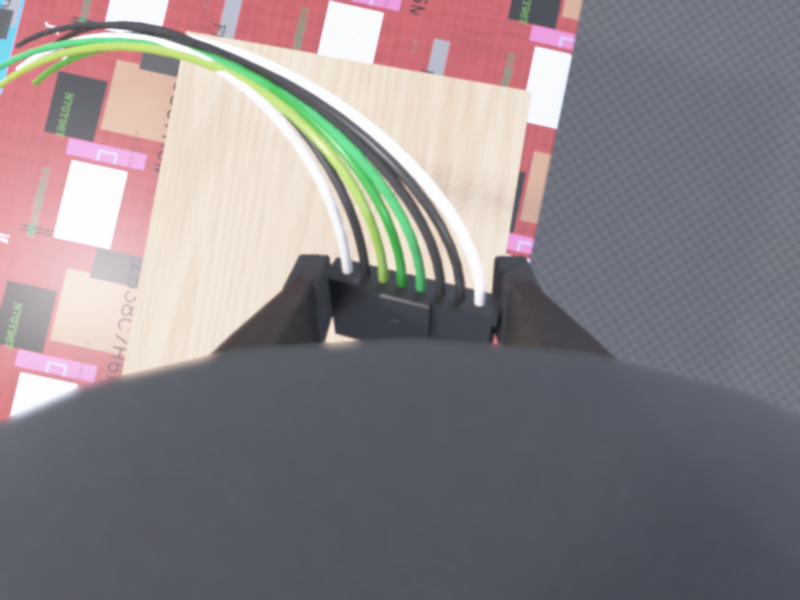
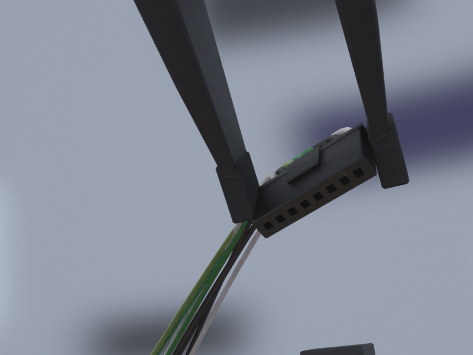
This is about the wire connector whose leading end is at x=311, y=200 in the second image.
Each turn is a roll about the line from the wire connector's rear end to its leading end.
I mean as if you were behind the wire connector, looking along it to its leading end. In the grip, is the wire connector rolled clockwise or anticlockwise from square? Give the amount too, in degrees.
19.2° clockwise
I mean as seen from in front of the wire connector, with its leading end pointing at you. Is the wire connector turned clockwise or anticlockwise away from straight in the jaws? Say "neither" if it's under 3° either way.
anticlockwise
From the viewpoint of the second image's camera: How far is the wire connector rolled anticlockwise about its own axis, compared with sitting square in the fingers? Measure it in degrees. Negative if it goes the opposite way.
19.2
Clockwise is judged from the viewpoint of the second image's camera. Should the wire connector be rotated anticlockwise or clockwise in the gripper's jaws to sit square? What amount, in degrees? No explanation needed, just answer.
19.2° clockwise
